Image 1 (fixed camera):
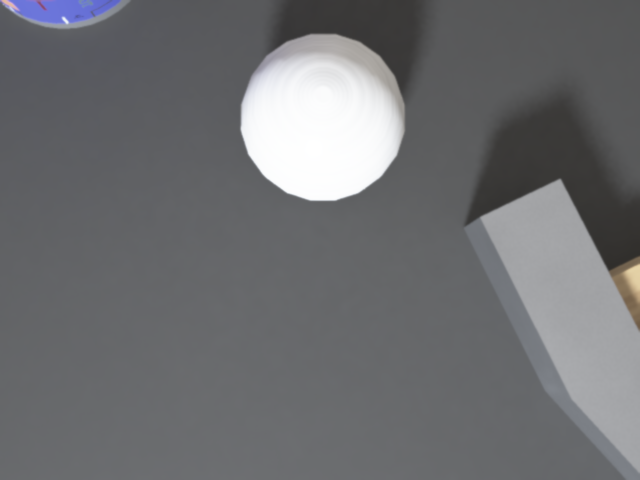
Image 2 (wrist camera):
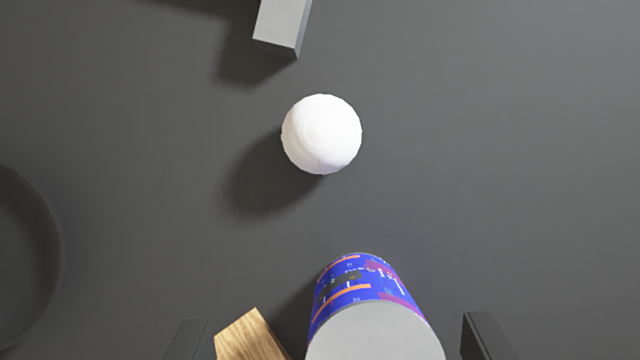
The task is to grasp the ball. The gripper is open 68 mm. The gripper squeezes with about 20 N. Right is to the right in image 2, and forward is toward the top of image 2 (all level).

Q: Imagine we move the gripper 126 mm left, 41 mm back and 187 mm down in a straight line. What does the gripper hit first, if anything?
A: Nothing
